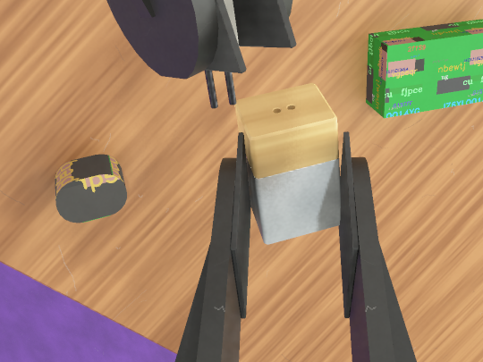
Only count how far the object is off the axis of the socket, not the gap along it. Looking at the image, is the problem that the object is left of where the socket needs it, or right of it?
It's left of it.
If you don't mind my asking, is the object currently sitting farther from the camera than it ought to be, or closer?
closer
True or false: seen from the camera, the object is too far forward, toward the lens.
True
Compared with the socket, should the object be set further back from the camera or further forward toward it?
Further back
